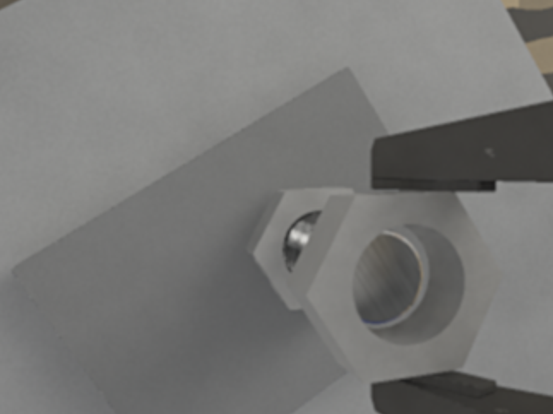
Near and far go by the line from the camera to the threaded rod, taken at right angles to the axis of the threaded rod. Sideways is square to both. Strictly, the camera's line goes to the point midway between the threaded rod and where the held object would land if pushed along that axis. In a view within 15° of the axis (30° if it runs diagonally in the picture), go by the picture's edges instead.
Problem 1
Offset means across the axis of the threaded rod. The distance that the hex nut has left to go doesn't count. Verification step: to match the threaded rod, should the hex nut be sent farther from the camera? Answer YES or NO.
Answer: YES
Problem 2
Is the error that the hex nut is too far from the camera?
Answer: No
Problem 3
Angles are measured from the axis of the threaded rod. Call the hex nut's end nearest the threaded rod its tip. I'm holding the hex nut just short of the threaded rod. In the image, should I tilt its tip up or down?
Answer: Up
